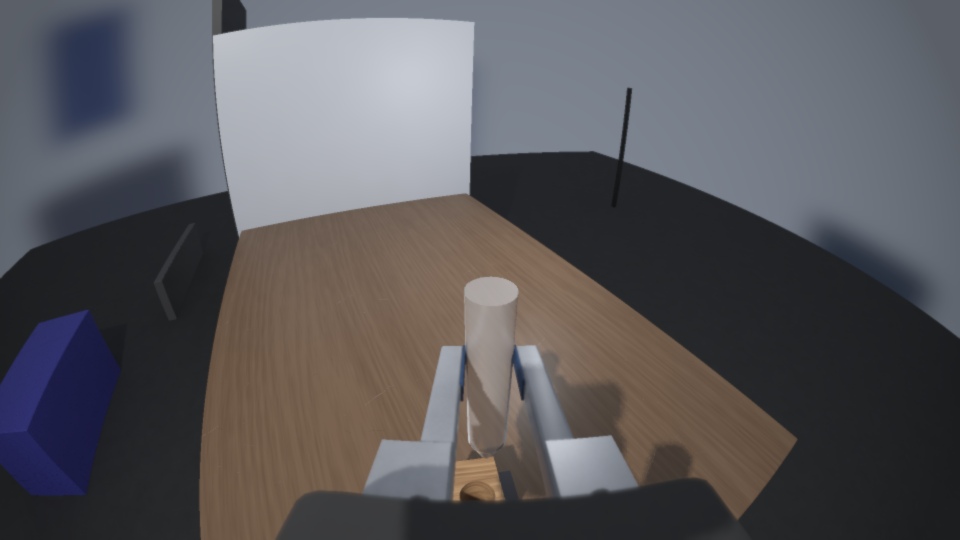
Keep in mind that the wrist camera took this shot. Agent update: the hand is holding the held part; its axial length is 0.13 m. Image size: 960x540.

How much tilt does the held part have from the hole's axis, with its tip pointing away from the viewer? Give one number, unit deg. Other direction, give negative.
0
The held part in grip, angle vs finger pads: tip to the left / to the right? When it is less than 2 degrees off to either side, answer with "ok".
ok
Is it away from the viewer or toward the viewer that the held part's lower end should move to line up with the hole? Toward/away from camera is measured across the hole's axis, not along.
toward
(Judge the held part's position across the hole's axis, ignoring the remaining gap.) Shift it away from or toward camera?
Toward
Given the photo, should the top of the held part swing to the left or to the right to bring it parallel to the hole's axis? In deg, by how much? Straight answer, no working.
2 degrees right
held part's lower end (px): (486, 455)
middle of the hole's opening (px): (477, 496)
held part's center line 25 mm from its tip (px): (487, 434)
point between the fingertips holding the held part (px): (489, 353)
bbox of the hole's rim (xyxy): [459, 481, 495, 511]
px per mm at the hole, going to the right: 1.3
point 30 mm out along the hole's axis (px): (478, 478)
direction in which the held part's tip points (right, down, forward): [-0.01, 0.87, 0.49]
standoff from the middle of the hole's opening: 54 mm
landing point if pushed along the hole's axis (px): (483, 490)
